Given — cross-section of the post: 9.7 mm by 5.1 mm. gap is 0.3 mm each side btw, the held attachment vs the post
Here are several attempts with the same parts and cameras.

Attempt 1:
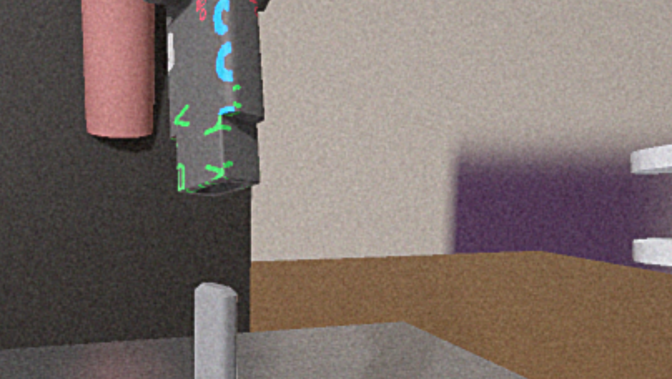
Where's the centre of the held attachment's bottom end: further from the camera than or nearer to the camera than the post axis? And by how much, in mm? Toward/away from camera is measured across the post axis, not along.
1.5 mm nearer
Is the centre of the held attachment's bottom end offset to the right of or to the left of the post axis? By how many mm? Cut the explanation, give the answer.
0.4 mm right
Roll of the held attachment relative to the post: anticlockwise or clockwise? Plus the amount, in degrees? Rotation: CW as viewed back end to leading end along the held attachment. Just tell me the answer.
2° anticlockwise
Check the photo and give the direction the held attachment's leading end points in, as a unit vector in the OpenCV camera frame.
[0.05, 0.99, -0.14]

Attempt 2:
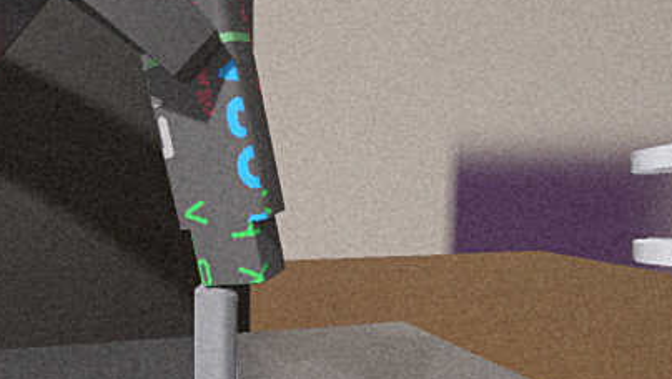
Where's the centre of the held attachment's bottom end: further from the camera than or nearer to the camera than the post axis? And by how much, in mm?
1.5 mm nearer
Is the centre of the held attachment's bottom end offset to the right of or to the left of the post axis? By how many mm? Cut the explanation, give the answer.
5.6 mm right
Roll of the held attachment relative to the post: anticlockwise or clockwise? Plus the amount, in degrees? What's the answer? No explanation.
19° anticlockwise
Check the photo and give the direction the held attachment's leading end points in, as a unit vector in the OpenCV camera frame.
[0.21, 0.97, 0.13]

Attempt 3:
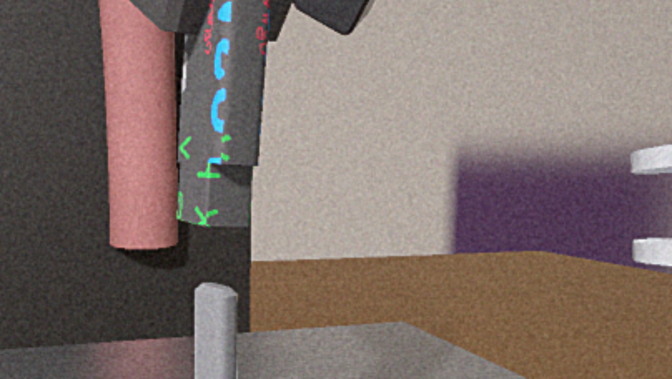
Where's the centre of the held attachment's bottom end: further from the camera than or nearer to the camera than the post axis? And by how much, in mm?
1.1 mm further
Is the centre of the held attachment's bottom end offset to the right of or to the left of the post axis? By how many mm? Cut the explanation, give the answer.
0.9 mm left
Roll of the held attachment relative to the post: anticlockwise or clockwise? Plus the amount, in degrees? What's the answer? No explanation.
12° clockwise
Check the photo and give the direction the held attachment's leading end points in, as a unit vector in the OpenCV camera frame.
[-0.07, 0.99, 0.10]

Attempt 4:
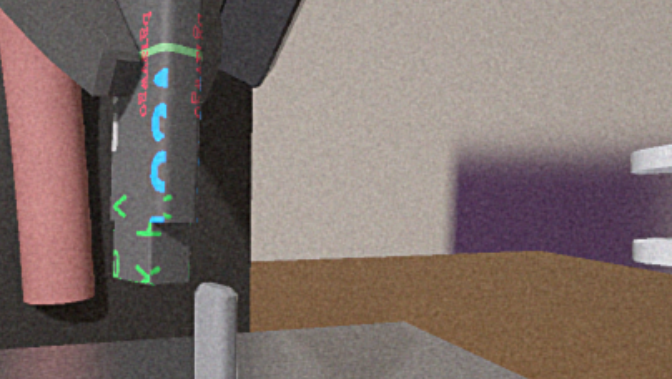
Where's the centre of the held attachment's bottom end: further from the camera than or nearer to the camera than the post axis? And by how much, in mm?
1.8 mm further
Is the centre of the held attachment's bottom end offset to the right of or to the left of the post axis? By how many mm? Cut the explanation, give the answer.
12.9 mm left
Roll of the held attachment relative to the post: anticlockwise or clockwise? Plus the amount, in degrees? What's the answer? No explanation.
1° anticlockwise
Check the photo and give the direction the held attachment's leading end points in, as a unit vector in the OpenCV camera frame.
[-0.03, 1.00, 0.02]
